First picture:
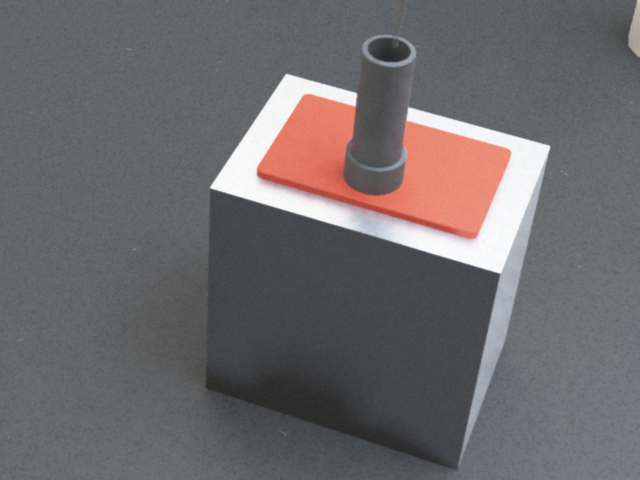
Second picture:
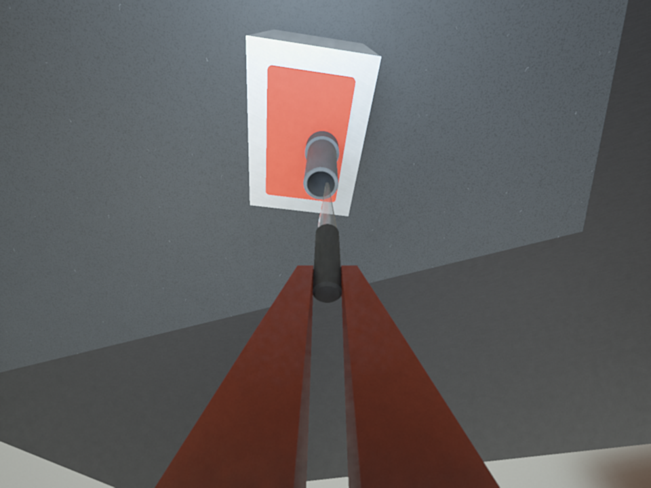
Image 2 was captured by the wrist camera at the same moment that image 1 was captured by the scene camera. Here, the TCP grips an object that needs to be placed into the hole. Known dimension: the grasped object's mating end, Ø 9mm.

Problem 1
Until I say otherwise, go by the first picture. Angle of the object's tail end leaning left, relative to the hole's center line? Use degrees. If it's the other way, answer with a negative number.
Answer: 0
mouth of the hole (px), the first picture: [389, 49]
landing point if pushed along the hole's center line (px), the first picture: [393, 56]
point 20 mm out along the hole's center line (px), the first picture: [394, 4]

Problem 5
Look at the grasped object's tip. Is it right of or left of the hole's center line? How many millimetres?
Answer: right, 1.9 mm

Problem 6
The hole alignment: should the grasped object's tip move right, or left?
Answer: left
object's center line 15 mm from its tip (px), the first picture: [399, 12]
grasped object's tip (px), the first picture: [394, 46]
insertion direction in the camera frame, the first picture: [-0.07, 0.74, 0.67]
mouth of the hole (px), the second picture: [320, 184]
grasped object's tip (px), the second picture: [327, 183]
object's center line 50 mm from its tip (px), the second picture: [327, 235]
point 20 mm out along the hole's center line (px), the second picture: [320, 201]

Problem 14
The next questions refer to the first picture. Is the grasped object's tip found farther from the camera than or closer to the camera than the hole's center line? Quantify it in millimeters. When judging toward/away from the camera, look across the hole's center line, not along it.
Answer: closer, 3.9 mm

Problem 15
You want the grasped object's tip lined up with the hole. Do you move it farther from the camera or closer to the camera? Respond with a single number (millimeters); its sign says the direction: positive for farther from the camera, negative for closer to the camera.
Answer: 3.9
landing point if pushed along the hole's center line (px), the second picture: [327, 180]

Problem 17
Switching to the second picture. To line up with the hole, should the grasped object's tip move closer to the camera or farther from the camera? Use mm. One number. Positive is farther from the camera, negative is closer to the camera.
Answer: 2.4
